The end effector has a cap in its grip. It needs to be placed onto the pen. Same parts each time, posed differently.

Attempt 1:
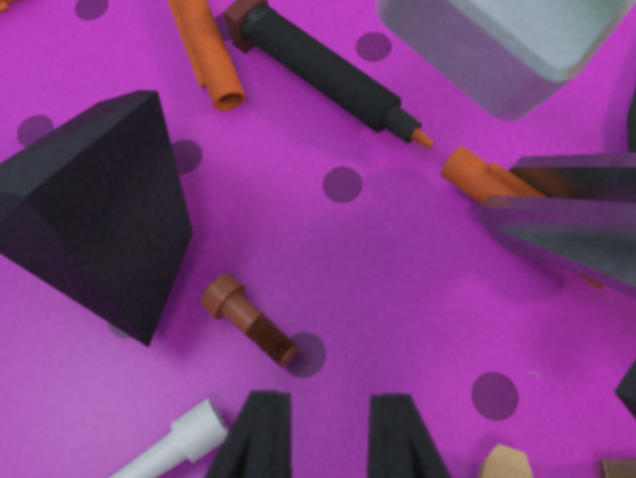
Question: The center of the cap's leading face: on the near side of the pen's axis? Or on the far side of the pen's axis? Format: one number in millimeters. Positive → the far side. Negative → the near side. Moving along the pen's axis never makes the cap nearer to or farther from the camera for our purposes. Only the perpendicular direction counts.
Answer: 0.1
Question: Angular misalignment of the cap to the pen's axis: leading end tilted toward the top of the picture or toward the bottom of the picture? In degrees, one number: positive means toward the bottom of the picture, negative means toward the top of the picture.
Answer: 0
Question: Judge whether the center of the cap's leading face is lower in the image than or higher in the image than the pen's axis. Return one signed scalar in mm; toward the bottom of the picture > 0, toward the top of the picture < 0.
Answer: 0.2
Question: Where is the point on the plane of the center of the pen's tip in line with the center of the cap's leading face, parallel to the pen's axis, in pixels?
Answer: [431, 146]
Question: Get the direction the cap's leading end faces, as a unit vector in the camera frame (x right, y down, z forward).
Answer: [-0.75, -0.55, 0.38]
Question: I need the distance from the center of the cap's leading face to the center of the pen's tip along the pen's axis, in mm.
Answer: 7.6 mm

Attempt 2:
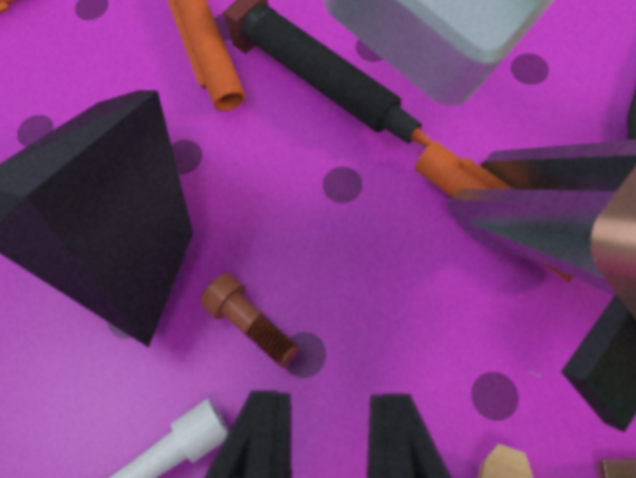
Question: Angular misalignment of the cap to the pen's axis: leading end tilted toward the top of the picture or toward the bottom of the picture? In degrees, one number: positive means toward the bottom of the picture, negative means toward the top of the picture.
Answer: 0
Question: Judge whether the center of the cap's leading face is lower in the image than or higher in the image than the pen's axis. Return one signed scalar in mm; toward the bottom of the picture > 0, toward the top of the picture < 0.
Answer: 3.6
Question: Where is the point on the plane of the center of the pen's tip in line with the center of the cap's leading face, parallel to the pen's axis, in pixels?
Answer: [425, 155]
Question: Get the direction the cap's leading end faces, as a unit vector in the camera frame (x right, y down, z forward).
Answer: [-0.75, -0.55, 0.37]
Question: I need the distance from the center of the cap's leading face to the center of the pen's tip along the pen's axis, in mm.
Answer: 0.1 mm

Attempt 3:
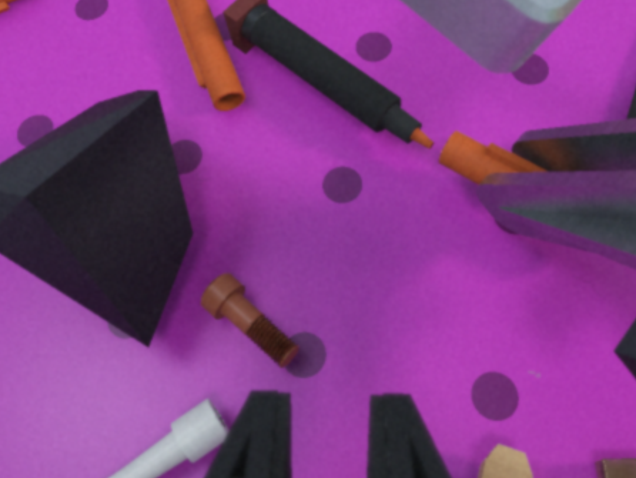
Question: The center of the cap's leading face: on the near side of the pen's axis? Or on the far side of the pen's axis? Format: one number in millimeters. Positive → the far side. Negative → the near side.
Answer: -4.4
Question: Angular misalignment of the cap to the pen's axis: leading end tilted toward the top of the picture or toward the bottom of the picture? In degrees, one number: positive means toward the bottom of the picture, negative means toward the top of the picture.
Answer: 7
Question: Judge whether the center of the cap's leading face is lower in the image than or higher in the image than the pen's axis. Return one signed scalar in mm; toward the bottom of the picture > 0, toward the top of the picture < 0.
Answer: -2.5
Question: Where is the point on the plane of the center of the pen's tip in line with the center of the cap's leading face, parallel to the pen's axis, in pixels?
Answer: [433, 137]
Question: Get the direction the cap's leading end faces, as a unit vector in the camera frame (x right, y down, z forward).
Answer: [-0.83, -0.46, 0.32]
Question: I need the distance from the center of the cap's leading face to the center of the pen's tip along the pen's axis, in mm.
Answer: 5.1 mm

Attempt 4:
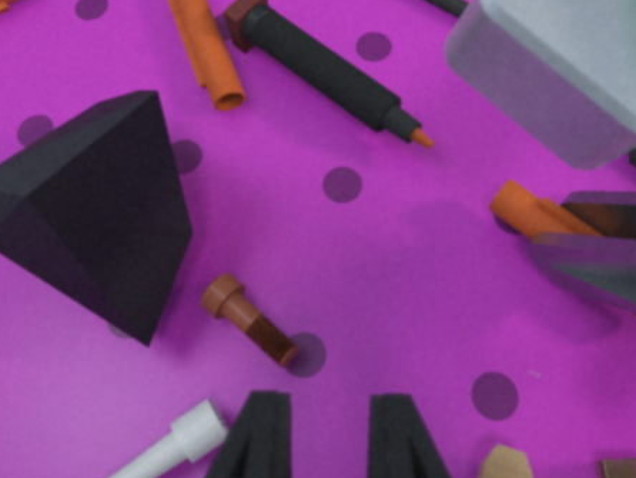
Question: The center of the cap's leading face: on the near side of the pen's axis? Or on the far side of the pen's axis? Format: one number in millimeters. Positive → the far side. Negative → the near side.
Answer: 0.0
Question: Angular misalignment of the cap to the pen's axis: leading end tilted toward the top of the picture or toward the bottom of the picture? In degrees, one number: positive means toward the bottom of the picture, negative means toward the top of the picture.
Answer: 0
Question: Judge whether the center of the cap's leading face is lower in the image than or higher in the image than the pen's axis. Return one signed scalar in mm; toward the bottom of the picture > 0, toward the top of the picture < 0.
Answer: 0.0
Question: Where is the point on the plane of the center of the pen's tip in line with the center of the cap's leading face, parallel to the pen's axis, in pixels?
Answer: [431, 145]
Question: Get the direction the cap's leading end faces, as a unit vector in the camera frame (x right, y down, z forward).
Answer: [-0.75, -0.55, 0.37]
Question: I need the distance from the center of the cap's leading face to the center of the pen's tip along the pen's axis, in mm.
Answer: 25.0 mm

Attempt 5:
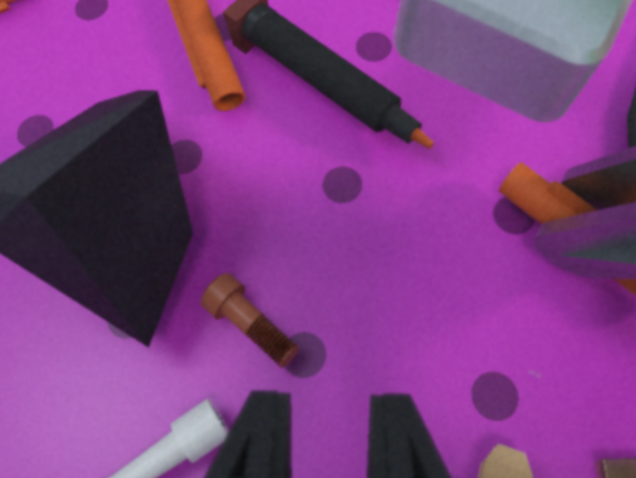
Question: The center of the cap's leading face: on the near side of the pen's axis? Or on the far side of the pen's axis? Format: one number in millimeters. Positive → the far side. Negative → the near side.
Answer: 3.0
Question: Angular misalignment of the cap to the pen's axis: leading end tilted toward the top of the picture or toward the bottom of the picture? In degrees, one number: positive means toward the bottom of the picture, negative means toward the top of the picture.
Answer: -2
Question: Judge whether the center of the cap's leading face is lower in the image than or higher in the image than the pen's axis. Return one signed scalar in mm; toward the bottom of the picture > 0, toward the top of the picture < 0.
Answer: -5.9
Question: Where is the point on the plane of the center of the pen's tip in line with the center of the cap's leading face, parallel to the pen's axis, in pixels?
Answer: [444, 131]
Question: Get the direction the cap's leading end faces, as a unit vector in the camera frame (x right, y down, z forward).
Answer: [-0.73, -0.58, 0.36]
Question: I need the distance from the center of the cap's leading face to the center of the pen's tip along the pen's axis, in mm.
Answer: 24.0 mm

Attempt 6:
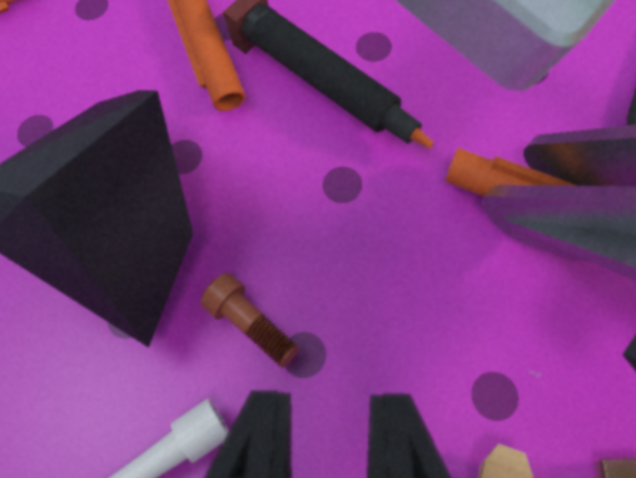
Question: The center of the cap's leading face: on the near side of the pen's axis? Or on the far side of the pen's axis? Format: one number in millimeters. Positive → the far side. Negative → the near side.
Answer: 1.0
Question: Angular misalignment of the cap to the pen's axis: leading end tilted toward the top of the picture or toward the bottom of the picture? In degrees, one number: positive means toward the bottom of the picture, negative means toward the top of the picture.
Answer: 15
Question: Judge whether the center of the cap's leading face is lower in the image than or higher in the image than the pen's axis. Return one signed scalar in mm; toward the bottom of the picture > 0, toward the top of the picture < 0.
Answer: 1.2
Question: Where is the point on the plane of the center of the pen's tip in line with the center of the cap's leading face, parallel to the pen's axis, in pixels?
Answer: [430, 149]
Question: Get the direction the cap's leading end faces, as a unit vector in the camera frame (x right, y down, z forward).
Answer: [-0.92, -0.34, 0.21]
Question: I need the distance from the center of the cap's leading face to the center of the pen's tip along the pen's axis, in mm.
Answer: 8.0 mm

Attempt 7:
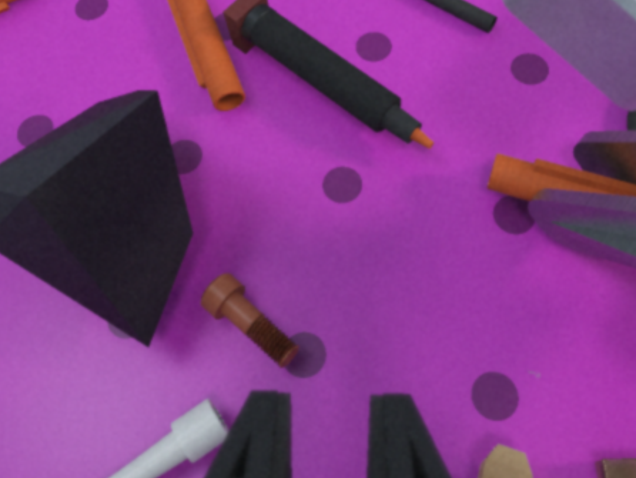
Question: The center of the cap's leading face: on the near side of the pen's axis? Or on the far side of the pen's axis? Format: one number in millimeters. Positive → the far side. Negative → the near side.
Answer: 1.7
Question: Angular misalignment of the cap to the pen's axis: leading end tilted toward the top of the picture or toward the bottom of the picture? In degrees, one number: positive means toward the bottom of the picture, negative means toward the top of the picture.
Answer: 20
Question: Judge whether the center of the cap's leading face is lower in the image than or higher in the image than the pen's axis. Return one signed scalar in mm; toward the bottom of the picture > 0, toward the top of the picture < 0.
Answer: -4.2
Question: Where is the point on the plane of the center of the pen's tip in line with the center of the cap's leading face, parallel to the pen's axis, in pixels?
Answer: [440, 135]
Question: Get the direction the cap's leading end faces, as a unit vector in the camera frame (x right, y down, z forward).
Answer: [-0.94, -0.26, 0.22]
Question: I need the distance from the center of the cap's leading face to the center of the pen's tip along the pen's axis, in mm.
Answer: 18.9 mm

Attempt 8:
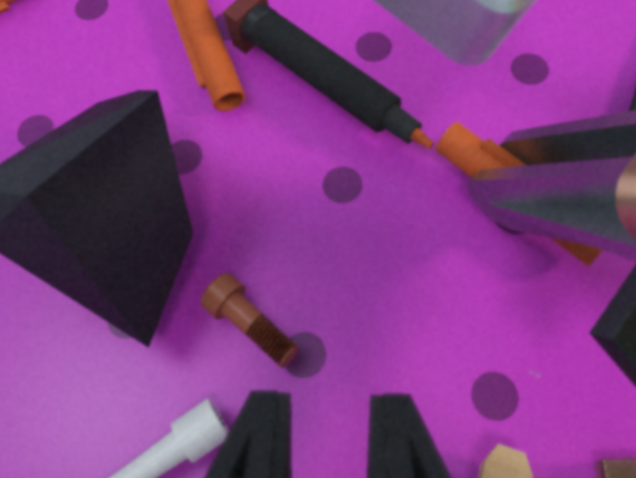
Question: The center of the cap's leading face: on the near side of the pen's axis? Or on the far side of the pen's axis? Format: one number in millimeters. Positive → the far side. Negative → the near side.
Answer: 0.0
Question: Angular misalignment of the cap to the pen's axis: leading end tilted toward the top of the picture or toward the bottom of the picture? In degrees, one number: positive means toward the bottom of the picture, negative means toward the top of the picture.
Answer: -2
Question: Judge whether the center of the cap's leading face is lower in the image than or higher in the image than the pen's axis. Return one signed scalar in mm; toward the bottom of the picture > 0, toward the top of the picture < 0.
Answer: -5.0
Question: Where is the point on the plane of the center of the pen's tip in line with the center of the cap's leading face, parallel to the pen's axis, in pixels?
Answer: [441, 132]
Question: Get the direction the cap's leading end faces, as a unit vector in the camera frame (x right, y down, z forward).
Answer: [-0.74, -0.58, 0.34]
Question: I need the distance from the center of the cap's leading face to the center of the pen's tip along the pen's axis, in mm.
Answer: 1.9 mm
